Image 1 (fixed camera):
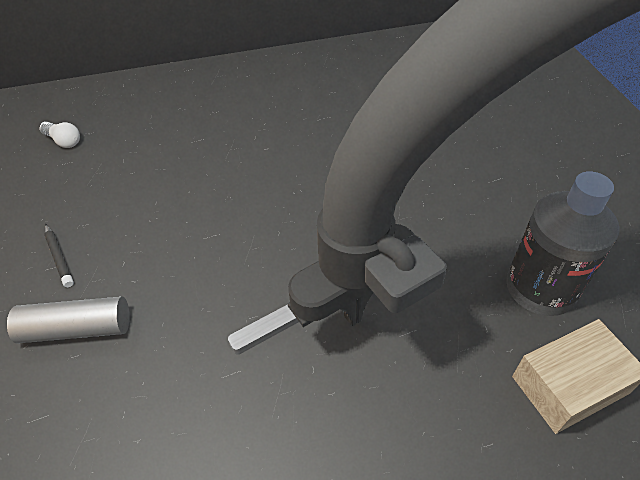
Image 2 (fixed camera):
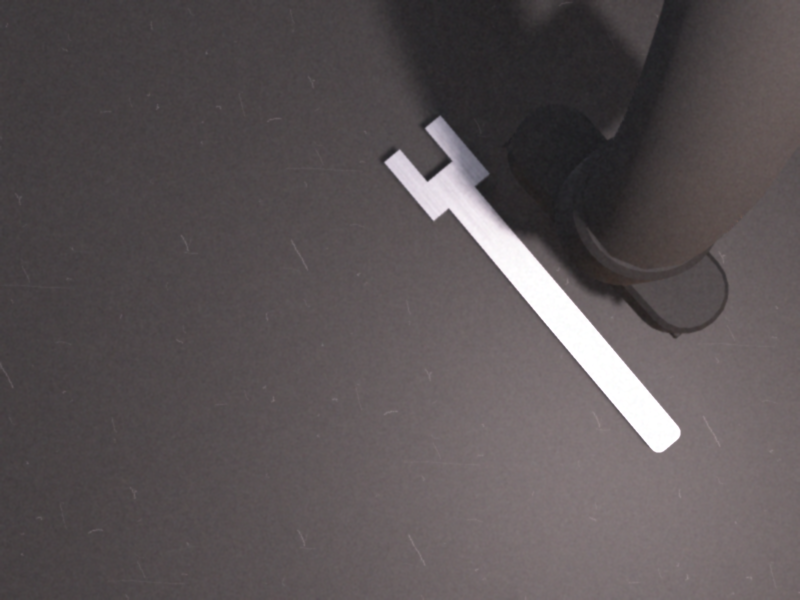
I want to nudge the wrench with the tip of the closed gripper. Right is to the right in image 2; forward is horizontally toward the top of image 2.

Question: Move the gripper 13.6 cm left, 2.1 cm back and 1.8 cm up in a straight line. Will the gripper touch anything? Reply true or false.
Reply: true
